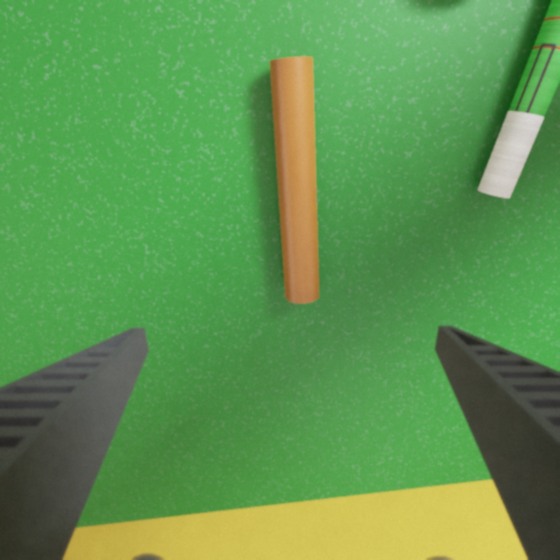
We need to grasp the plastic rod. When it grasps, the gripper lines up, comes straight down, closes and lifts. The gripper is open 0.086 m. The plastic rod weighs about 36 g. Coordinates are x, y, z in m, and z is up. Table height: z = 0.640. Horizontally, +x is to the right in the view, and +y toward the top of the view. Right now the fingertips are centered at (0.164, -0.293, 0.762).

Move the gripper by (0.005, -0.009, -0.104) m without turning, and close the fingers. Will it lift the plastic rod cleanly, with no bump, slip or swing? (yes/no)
no
